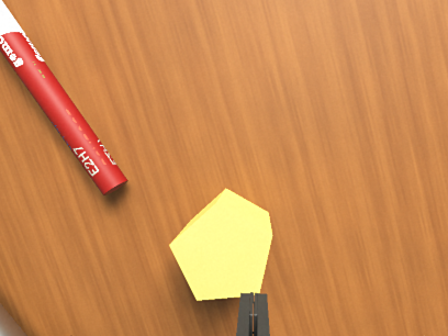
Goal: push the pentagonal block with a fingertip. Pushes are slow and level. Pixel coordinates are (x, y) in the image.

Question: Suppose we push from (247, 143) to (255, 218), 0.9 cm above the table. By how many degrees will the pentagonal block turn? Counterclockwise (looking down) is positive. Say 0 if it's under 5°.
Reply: -26
